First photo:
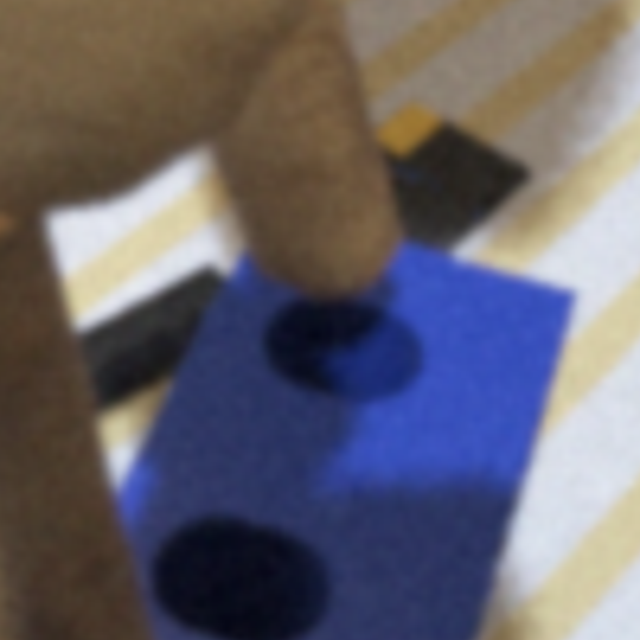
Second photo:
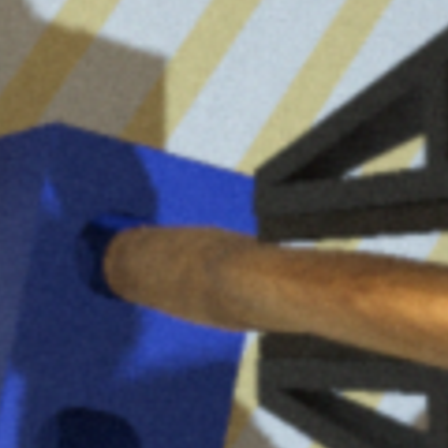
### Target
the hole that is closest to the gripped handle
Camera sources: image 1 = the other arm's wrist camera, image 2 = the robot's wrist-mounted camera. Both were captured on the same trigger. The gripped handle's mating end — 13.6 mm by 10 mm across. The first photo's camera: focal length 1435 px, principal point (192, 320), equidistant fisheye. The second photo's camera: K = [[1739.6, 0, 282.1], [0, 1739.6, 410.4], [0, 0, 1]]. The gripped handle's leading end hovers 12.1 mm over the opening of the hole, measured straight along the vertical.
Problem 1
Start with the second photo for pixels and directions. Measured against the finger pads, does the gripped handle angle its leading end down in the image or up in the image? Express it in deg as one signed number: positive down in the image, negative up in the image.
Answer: -3

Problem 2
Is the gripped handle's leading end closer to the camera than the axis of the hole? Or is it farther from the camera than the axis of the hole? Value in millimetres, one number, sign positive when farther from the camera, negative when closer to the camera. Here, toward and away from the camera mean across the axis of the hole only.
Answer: -1.2

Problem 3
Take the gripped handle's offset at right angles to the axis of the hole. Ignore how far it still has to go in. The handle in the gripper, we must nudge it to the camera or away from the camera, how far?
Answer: Away from the camera, 1.2 mm.

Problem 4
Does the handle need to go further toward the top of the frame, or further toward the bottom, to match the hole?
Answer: Further toward the top

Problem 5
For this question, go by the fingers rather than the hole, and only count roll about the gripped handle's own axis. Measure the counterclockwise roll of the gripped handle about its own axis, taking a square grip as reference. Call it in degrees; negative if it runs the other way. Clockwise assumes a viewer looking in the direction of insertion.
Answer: -12

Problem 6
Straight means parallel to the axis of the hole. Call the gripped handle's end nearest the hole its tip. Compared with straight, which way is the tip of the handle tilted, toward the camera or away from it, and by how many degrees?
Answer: Away from the camera, 14°

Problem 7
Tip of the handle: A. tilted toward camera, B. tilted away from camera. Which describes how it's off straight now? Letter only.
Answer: B

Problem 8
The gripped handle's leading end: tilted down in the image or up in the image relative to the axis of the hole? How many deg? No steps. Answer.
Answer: 1° up

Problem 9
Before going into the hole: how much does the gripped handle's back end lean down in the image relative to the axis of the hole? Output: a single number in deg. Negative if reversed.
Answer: +1
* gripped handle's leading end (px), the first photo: (334, 271)
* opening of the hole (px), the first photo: (342, 347)
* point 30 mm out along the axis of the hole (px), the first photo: (361, 108)
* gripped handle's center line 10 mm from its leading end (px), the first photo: (309, 192)
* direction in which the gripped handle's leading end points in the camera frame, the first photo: [0.28, 0.63, 0.73]
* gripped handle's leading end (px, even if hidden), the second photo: (153, 267)
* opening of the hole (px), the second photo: (128, 257)
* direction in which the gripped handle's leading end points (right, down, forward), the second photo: [-0.20, -0.10, 0.97]
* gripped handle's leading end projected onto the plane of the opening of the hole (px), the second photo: (120, 268)
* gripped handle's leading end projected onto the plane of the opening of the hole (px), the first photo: (328, 358)

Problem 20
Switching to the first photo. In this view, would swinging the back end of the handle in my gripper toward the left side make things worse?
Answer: Yes

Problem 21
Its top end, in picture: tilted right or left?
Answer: left
